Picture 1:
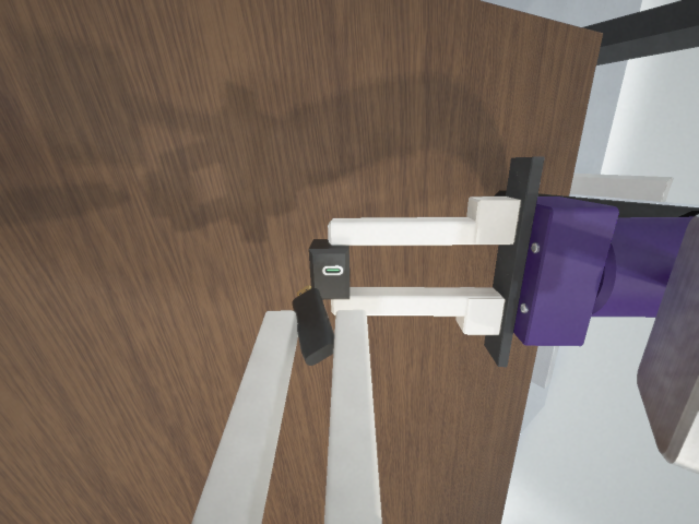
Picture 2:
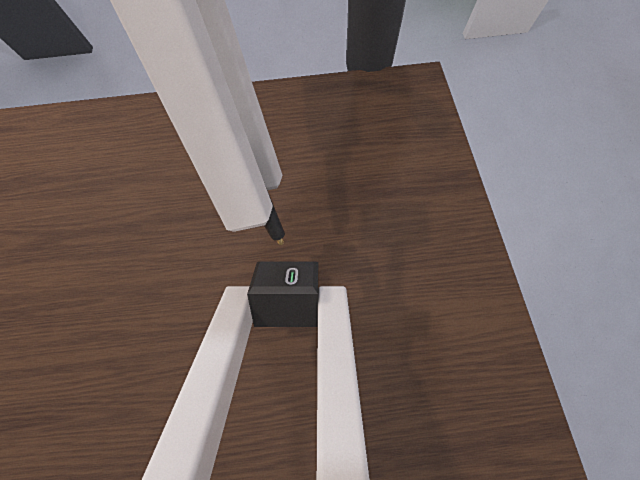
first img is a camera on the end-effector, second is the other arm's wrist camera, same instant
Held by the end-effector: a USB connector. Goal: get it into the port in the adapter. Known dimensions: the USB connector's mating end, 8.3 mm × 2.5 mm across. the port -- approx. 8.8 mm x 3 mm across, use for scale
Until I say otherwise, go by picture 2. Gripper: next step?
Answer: Tilt the USB connector's tail end 12° right and 14° away from the camera, pivoting on its tip. Roll it 28° clockwise, as seen from its tail end. Shift the USB connector 4.4 mm right and 15.9 mm toward the camera. Then push it straight in.
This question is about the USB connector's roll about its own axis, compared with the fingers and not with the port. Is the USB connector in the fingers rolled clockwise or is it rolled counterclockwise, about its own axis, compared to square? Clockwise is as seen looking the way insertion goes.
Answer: Counterclockwise
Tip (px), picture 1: x=303, y=289
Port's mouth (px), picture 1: x=332, y=270
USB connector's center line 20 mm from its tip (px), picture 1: x=309, y=312
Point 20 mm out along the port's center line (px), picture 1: x=330, y=284
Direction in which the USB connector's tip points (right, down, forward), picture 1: [-0.27, -0.46, 0.85]
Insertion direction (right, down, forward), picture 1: [0.00, -0.32, 0.95]
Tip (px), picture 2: x=278, y=239
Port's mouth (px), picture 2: x=291, y=275
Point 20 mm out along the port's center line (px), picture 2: x=289, y=239
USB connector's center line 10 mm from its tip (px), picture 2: x=272, y=225
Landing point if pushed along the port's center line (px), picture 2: x=280, y=255
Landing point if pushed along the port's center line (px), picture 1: x=306, y=282
